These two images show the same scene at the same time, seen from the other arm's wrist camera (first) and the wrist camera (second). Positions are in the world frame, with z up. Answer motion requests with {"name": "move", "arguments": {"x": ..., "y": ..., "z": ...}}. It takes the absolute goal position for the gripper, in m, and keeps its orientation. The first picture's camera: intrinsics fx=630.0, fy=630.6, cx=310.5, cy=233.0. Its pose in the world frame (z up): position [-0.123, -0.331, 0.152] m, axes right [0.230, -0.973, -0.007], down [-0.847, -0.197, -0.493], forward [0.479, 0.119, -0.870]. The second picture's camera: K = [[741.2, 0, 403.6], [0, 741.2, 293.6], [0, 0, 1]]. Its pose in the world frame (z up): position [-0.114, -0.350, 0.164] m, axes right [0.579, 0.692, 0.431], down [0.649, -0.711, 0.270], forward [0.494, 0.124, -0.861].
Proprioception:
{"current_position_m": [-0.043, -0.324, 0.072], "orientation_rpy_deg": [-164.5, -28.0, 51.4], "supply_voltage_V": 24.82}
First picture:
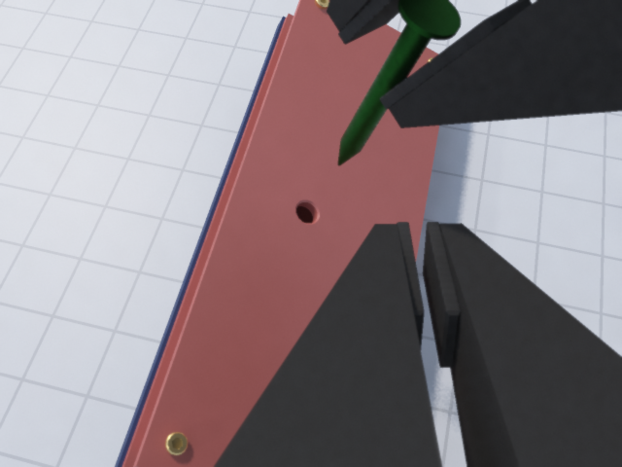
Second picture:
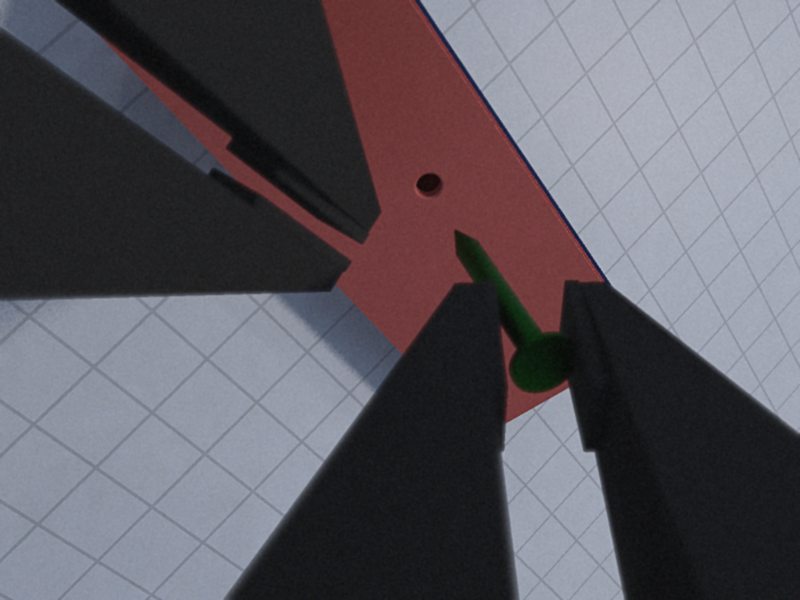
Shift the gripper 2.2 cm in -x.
{"name": "move", "arguments": {"x": -0.065, "y": -0.324, "z": 0.072}}
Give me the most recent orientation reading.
[-164.5, -28.0, 51.4]
